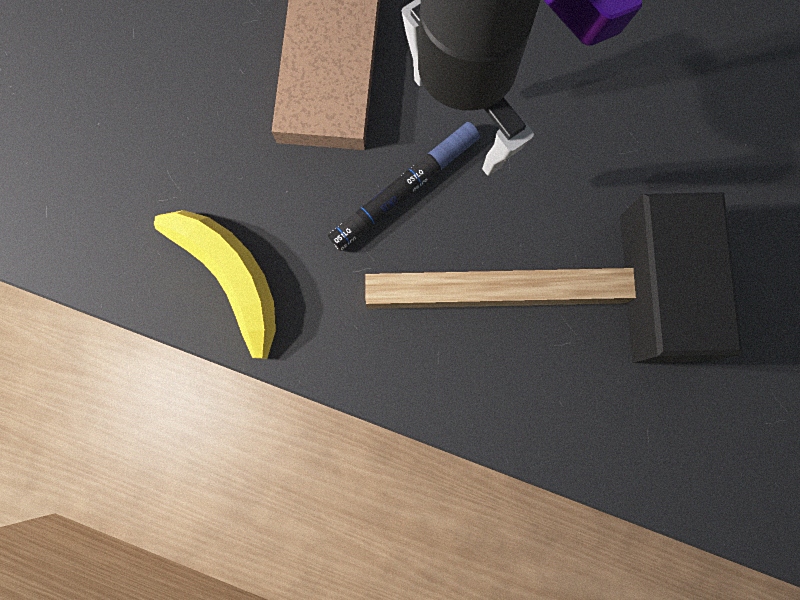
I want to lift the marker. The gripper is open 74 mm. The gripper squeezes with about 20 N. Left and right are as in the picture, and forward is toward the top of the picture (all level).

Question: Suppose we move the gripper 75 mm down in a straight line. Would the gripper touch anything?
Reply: Yes
